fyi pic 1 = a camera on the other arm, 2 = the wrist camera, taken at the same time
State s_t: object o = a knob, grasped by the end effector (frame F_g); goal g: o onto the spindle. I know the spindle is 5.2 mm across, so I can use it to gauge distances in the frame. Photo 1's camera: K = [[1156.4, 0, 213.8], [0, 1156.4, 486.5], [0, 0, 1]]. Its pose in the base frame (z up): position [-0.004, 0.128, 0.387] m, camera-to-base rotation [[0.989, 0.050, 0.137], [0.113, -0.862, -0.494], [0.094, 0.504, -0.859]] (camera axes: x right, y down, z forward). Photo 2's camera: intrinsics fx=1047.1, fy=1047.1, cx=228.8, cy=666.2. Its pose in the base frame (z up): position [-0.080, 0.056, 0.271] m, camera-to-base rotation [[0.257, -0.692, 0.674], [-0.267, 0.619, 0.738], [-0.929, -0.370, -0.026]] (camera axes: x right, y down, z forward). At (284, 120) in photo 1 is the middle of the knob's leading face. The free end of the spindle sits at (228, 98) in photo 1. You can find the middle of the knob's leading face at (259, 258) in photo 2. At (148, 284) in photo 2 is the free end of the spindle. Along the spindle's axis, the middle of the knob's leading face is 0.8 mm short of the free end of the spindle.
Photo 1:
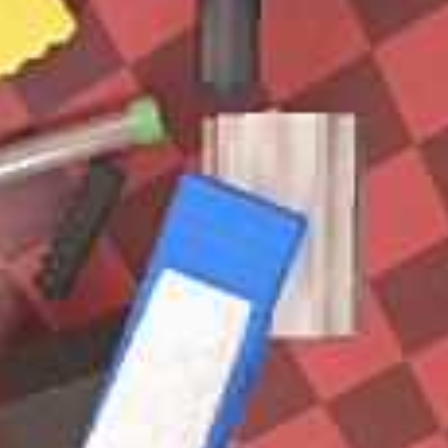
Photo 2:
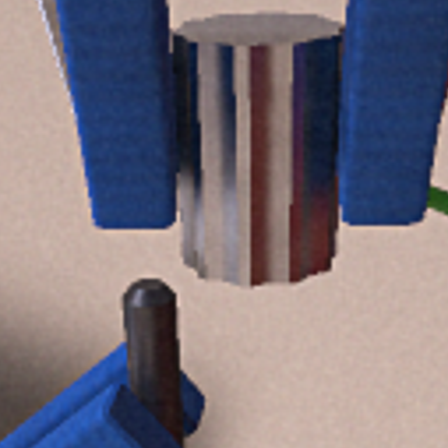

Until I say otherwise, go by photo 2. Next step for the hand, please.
Shift the knob 10.7 mm left and 3.5 mm to the near side. Then guide it straight on.
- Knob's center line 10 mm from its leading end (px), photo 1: (283, 233)
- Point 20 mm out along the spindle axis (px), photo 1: (227, 341)
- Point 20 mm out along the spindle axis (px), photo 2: (130, 38)
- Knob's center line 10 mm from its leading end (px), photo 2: (259, 145)
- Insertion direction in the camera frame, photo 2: [0.02, 0.76, 0.65]
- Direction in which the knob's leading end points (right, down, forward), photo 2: [0.02, 0.76, 0.65]
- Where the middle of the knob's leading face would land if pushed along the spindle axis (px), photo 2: (259, 266)
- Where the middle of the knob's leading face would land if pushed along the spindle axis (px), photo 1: (284, 111)
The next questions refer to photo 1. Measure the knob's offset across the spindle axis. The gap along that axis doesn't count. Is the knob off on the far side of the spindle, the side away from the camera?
Yes
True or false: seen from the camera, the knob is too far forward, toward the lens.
False
